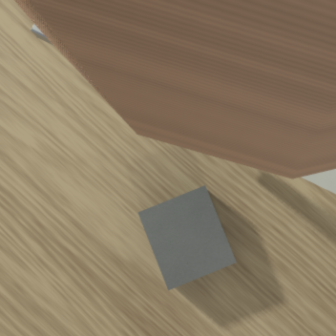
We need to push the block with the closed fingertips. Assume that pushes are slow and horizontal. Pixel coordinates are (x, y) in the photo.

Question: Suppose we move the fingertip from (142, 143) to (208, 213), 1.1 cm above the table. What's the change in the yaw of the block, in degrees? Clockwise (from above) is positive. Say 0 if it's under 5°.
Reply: 33
